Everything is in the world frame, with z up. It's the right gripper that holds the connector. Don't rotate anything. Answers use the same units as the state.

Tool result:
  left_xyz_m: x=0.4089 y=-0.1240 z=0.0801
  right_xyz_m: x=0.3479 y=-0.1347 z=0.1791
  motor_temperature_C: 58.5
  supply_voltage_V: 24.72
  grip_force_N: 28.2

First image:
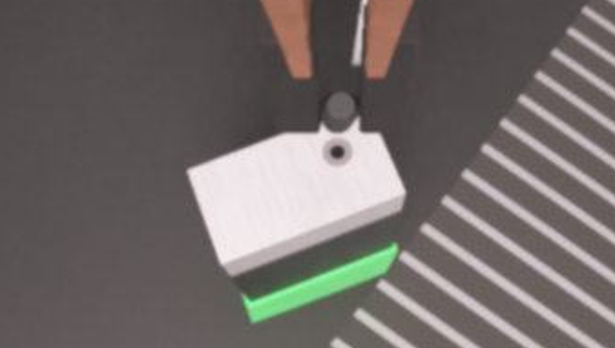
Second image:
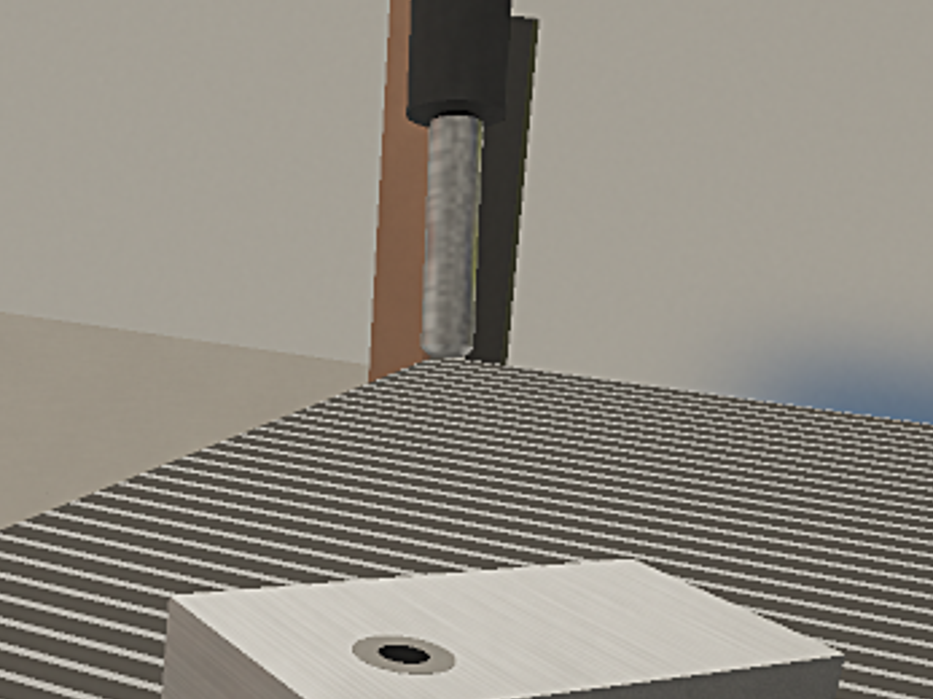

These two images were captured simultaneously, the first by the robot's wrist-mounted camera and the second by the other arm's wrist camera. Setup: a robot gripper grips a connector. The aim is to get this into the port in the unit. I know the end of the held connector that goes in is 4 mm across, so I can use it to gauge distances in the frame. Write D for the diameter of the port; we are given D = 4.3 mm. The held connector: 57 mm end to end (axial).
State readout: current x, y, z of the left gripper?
x=0.4089 y=-0.1240 z=0.0801
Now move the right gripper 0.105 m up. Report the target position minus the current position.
x=0.0000 y=0.0000 z=0.1050
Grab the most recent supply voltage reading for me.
24.72 V
